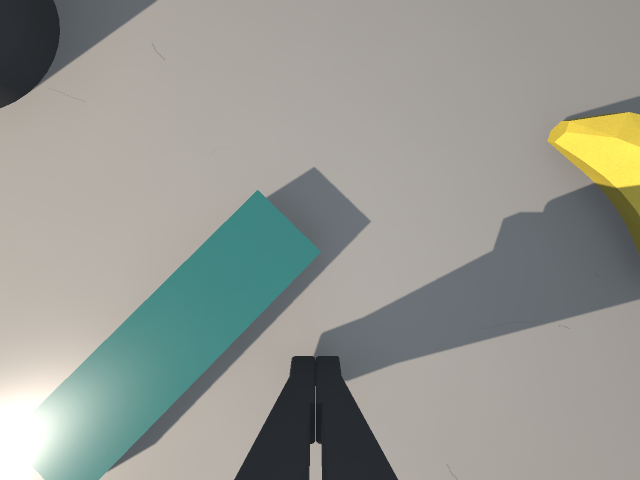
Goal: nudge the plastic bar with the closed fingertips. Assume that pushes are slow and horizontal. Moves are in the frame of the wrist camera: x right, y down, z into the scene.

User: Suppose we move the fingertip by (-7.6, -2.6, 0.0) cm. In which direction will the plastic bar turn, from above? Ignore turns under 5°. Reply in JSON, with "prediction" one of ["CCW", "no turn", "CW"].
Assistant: {"prediction": "CCW"}
